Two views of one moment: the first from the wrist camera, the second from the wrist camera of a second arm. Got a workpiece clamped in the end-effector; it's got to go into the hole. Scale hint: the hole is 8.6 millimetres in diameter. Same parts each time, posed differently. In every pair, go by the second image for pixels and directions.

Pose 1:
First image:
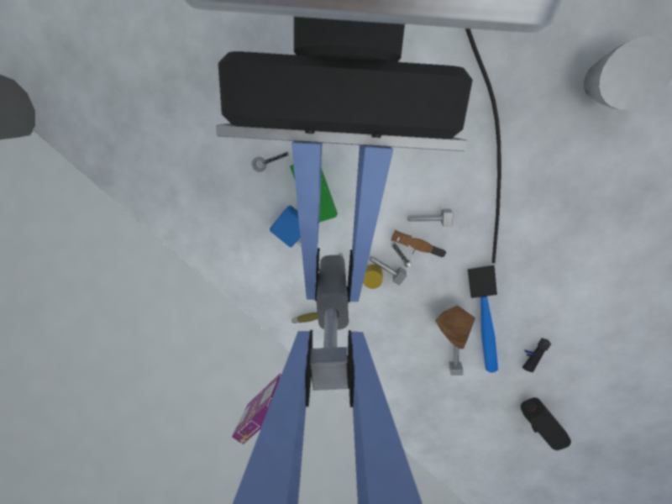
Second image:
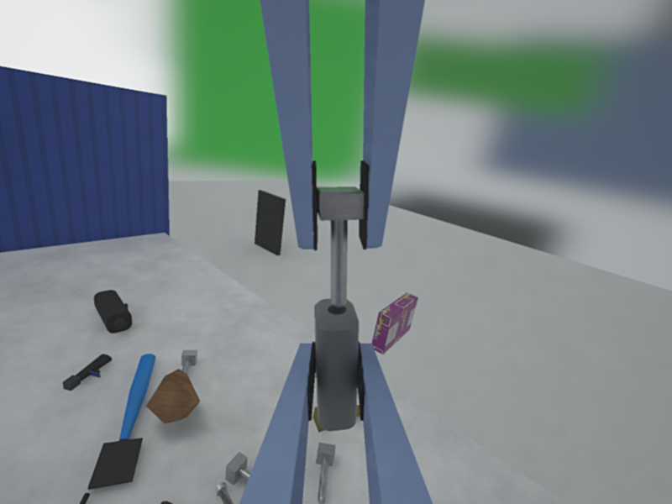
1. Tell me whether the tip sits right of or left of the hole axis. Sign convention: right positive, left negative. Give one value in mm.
+0.7

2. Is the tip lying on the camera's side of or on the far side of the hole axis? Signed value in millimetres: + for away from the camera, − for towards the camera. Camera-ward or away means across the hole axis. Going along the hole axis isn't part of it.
-6.3

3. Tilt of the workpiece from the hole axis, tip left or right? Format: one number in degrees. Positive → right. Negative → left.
0
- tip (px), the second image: (338, 306)
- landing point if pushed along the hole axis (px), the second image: (338, 317)

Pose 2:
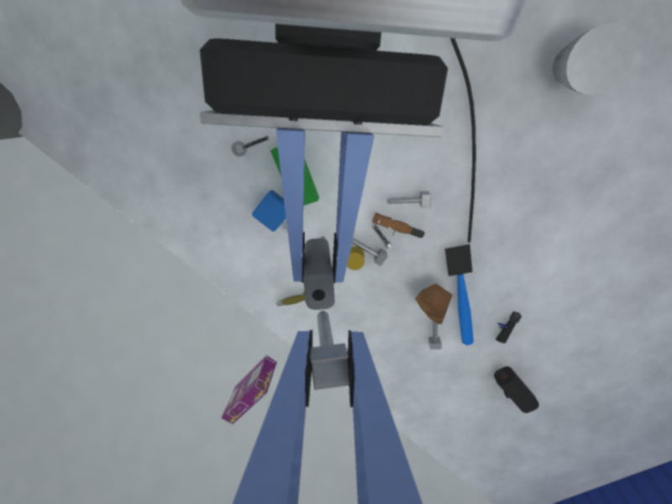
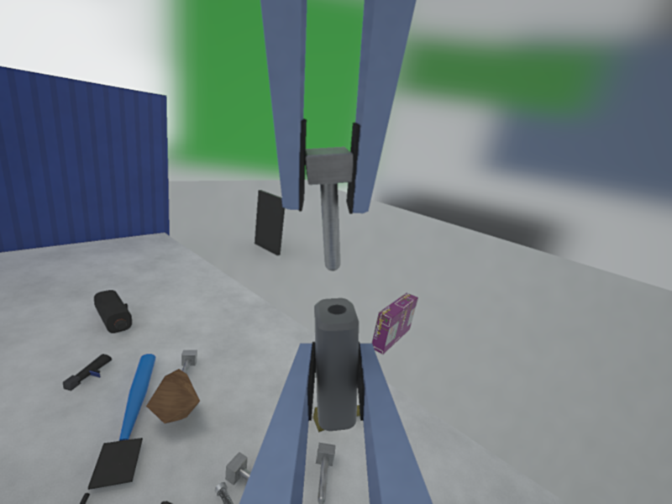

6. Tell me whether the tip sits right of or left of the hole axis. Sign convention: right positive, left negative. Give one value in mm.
-1.8

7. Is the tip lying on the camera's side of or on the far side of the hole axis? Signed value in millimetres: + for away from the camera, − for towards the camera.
-0.1

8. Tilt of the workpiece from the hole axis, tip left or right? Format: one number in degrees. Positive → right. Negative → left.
+2
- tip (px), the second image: (332, 270)
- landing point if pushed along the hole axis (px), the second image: (333, 309)

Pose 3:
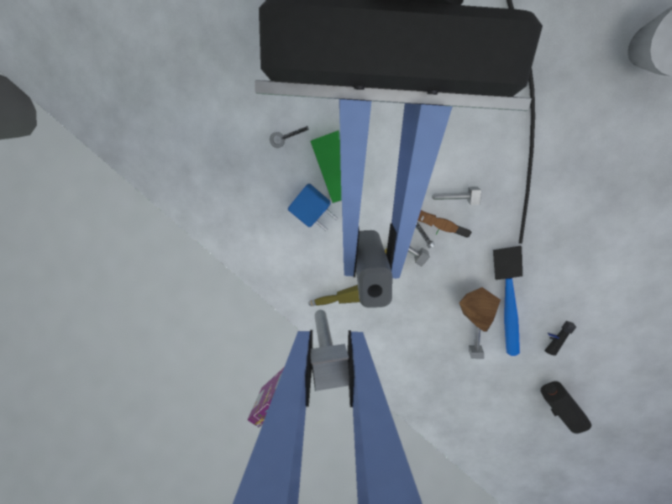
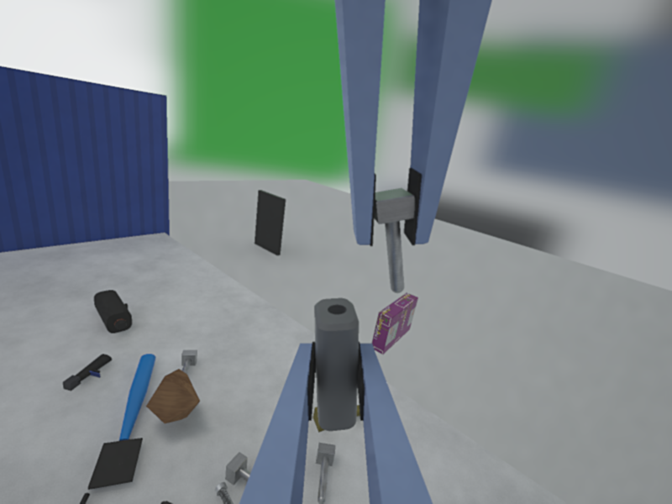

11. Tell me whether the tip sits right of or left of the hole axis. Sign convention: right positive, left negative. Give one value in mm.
+27.8

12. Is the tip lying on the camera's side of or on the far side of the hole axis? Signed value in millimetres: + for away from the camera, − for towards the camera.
+18.8

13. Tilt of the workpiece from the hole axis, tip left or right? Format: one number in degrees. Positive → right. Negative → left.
+8
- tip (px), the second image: (397, 292)
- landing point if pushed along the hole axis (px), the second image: (397, 293)

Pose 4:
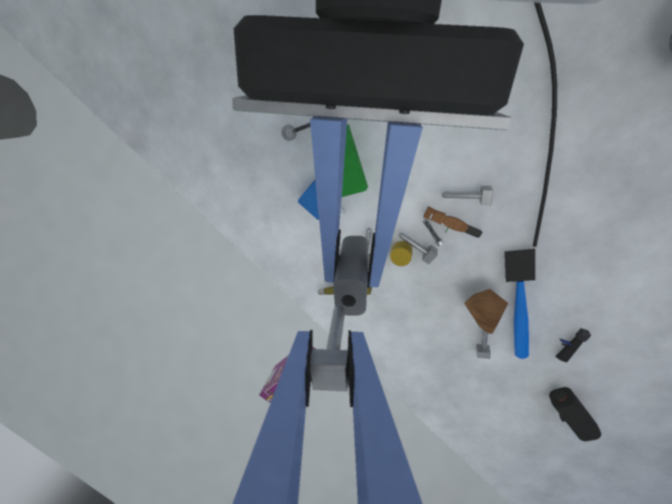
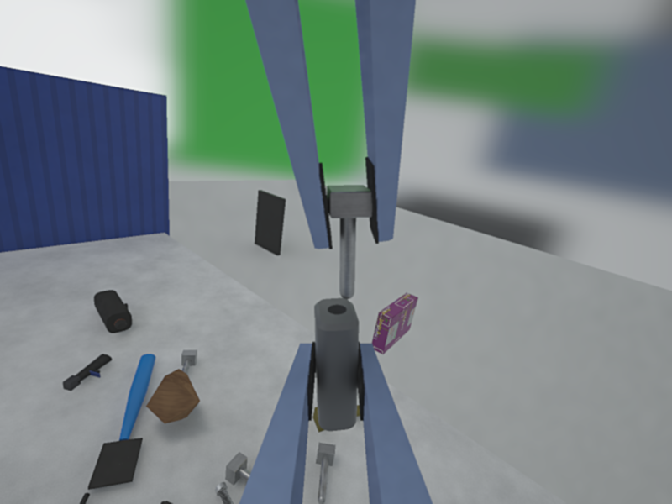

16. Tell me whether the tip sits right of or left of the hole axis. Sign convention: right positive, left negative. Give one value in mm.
+4.4

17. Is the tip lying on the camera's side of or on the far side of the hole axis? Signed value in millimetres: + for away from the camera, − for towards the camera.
+2.4

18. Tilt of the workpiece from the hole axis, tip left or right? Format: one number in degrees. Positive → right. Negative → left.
0
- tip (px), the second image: (347, 298)
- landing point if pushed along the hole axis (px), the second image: (347, 306)
